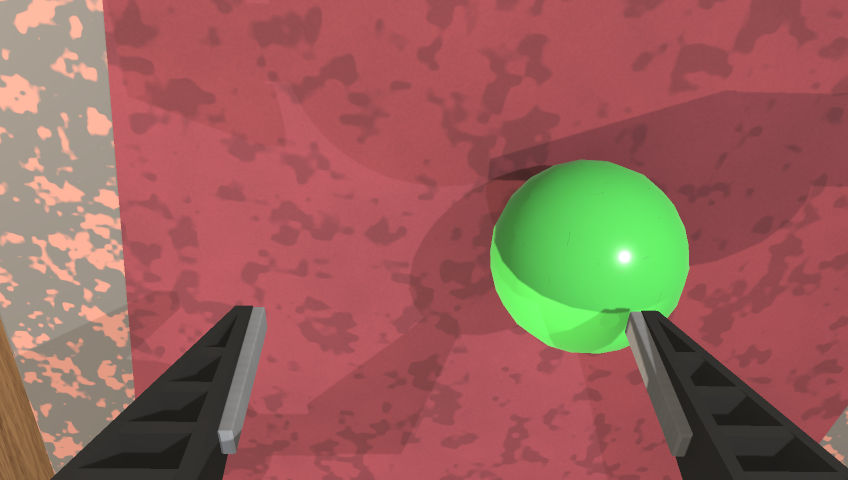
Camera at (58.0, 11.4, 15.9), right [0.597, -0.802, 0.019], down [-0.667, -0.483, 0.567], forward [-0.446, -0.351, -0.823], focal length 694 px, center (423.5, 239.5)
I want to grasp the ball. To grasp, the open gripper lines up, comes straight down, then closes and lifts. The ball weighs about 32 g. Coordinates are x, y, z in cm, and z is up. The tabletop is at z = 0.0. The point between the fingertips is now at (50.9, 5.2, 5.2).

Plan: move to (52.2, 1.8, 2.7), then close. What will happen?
It's held firmly, and lifts cleanly.

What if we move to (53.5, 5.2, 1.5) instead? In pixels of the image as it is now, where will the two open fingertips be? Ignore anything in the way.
(350, 140) and (669, 147)

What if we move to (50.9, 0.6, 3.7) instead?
(441, 359) and (739, 362)
